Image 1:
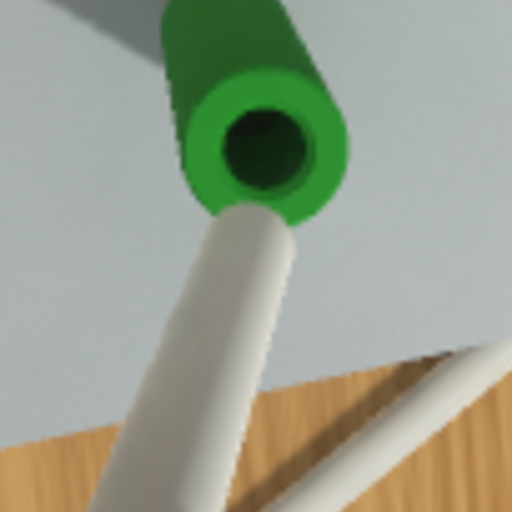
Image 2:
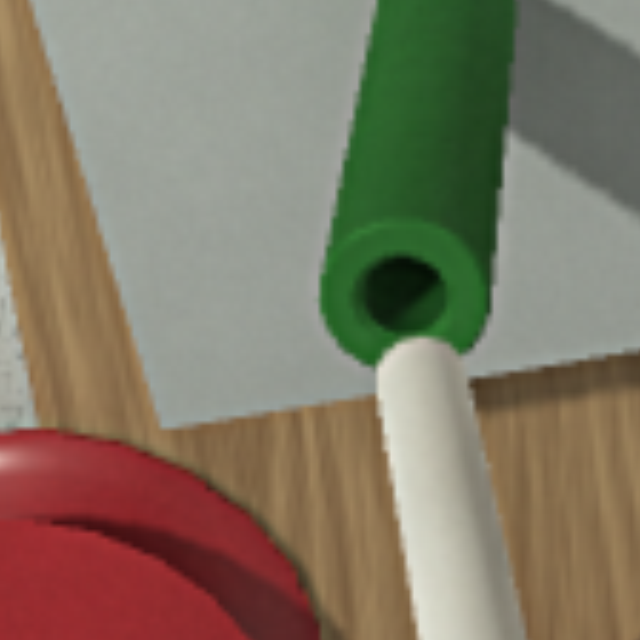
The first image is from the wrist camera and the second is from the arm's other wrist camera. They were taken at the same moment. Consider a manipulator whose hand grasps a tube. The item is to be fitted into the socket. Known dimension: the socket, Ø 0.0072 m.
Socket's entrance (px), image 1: (264, 150)
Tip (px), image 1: (248, 247)
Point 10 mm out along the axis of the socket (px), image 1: (273, 175)
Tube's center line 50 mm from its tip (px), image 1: (168, 474)
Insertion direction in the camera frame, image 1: [0.01, -0.16, 0.99]
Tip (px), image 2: (421, 378)
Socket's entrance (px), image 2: (404, 300)
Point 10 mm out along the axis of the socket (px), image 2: (396, 356)
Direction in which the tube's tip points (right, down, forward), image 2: [-0.10, -0.52, 0.85]
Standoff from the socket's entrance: 20 mm
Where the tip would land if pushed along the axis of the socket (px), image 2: (435, 263)
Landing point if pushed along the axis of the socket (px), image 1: (233, 190)
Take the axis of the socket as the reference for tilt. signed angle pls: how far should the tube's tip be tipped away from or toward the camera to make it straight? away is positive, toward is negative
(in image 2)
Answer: -2°
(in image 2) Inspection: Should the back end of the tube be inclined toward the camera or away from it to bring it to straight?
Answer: The back end should be inclined 2° away from the camera.
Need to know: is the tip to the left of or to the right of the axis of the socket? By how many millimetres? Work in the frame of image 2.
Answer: Right, 2 mm
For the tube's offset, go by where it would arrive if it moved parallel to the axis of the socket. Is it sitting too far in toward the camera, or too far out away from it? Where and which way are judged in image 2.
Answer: Too far in toward the camera
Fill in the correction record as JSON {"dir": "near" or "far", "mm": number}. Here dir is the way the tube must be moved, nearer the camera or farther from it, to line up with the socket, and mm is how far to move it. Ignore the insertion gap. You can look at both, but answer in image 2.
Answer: {"dir": "far", "mm": 4}
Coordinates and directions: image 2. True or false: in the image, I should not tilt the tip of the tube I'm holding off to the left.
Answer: True
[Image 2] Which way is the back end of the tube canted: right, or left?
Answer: It's canted right.
